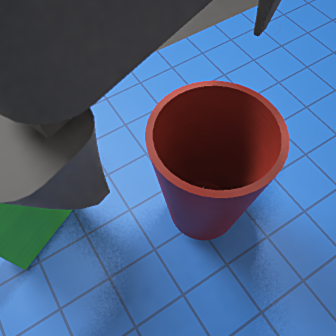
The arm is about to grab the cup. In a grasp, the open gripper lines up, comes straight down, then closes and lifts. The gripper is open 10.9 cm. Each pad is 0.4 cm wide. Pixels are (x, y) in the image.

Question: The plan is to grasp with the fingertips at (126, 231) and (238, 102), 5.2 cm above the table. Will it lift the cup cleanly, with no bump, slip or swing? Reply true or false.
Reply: true
